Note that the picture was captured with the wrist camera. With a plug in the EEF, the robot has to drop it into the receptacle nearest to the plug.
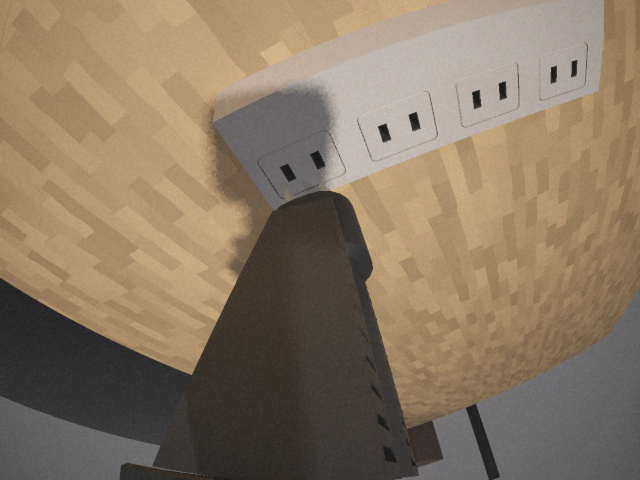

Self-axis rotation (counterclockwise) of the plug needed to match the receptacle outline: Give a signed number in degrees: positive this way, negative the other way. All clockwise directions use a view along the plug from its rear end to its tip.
2
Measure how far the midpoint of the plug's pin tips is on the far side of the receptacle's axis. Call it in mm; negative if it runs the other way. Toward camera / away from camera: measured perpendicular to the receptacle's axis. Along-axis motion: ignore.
0
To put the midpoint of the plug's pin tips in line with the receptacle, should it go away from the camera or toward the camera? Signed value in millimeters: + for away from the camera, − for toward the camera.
0
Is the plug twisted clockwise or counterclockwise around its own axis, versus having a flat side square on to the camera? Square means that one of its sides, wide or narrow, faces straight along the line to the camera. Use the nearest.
counterclockwise
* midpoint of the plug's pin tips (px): (304, 184)
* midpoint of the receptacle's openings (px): (303, 166)
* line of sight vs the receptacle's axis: 37°
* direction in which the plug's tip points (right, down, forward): [-0.17, -0.73, 0.66]
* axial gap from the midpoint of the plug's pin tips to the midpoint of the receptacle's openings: 11 mm
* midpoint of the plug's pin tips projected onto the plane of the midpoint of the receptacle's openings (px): (300, 167)
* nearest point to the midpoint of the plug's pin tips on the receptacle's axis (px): (307, 183)
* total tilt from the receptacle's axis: 0°
